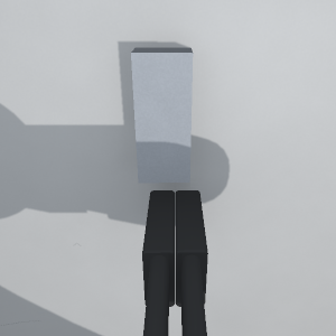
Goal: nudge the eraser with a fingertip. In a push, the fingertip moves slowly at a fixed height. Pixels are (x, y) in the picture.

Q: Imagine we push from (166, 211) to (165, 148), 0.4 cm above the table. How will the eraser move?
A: It slides along with almost no turn.
